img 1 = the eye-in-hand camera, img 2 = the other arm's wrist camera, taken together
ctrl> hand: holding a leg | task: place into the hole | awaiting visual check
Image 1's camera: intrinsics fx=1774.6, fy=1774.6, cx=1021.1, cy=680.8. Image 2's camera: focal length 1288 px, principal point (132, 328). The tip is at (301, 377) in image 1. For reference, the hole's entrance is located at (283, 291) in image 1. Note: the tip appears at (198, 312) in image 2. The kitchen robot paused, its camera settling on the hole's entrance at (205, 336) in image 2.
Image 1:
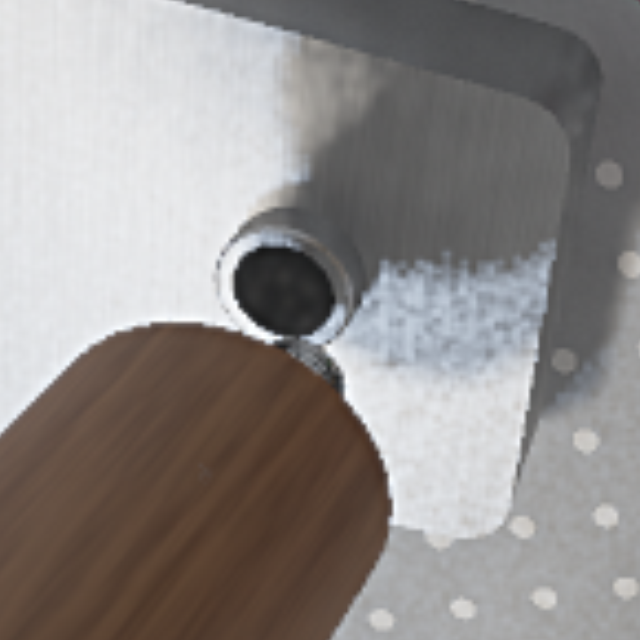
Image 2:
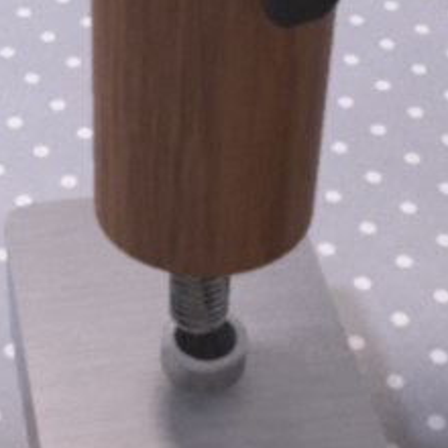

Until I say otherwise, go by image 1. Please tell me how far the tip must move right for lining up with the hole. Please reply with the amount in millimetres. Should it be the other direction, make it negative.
-3.3
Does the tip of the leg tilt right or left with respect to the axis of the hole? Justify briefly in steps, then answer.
Tip at (301, 377)
30 mm back along its center line: (164, 550)
If it were straight, that would be at (194, 549)
The difference has a component of 30.3 px left
At about 14.05 px/mm, that's 30.3 / 14.05 = 2.2 mm
Its rear end leans asin(2.2 / 30) = 4° that way, so its tip points right
So: Right
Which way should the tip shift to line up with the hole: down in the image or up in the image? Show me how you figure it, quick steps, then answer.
Tip at (301, 377), hole at (283, 291)
Gap along the axis ≈ 10.3 mm
Pushed straight in, it lands at (330, 330)
Its miss has a component of 41.2 px down in the image
Scale that way ≈ 10.65 px/mm
Offset = 41.2 / 10.65 = 3.9 mm
So: Up
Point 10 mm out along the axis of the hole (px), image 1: (252, 336)
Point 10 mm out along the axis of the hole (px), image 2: (211, 287)
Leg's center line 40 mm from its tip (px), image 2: (210, 52)
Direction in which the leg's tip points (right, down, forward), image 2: [0.00, 0.70, 0.72]
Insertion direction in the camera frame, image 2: [-0.03, 0.65, 0.76]
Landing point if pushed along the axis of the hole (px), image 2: (193, 362)
